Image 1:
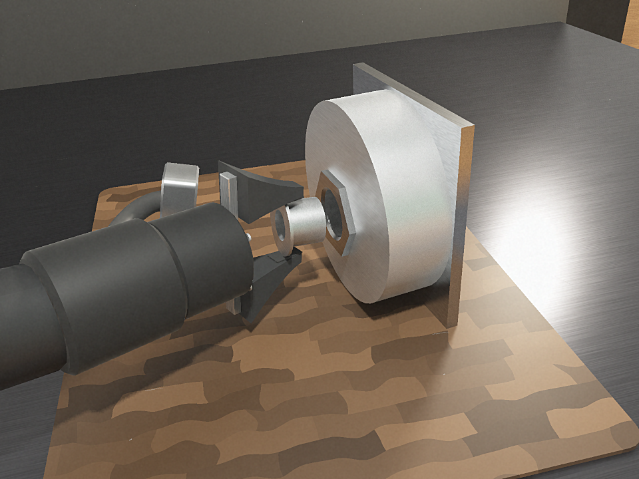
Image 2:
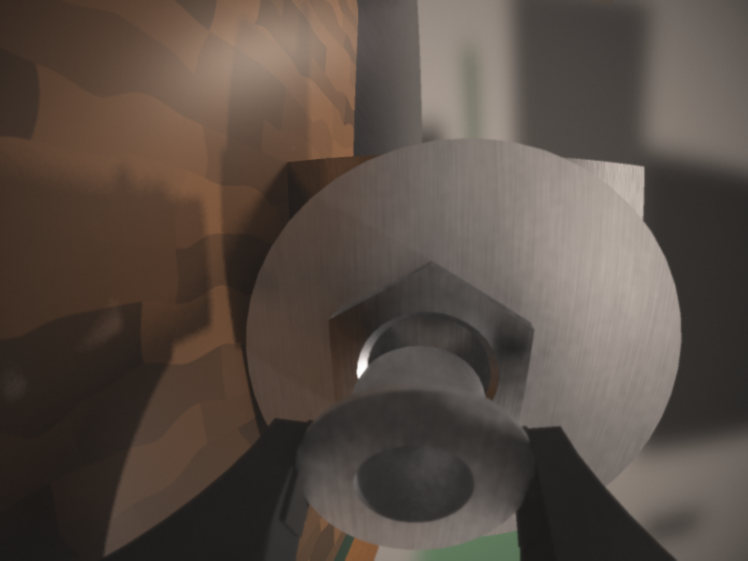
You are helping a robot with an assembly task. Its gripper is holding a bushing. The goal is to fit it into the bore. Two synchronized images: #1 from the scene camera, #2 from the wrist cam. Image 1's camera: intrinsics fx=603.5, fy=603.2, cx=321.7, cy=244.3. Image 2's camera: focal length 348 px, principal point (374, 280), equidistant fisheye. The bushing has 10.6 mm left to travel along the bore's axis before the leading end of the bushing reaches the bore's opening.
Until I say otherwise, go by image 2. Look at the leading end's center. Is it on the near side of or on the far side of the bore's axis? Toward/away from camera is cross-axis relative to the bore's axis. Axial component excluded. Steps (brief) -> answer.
Image 2: leading end at (418, 405), bore at (427, 379)
Image 1: leading end at (317, 219), bore at (331, 214)
Let g be the gap along the axis, d the offset away from image 2's camera, and s the offset to the right in image 2
s ≈ -0.7 mm
In image 2 it looks 6.4 mm out along the axis: 0.5 g + 0.86 d + 0.01 s = 6.4
In image 1 it looks 9.9 mm out along the axis: 0.95 g - 0.24 d - 0.2 s = 9.9
Solving: g = 10.6 mm, d = 1.3 mm
Answer: far side

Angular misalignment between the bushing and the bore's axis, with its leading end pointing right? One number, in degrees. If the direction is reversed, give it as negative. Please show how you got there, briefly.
Leading end at (418, 405)
20 mm back along its center line: (415, 464)
If it were straight, that would be at (404, 462)
The difference has a component of 11.0 px right
At about 5.38 px/mm, that's 11.0 / 5.38 = 2.0 mm
Its rear end leans asin(2.0 / 20) = 6° that way, so its leading end points left
Answer: -6
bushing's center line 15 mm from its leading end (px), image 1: (296, 222)
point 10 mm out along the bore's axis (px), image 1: (317, 217)
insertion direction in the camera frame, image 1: [0.93, -0.24, 0.29]
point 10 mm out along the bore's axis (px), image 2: (422, 400)
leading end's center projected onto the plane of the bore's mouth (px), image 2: (423, 382)
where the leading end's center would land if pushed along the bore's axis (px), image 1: (331, 215)

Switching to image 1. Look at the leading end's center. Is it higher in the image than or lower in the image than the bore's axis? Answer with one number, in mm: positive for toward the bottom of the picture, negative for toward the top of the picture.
+1.3

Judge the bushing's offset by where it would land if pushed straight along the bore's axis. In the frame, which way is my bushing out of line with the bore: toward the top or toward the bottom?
bottom

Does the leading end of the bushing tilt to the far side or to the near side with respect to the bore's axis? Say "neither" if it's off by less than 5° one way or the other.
neither

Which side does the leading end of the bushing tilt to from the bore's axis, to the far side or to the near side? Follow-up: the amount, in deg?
3° to the far side
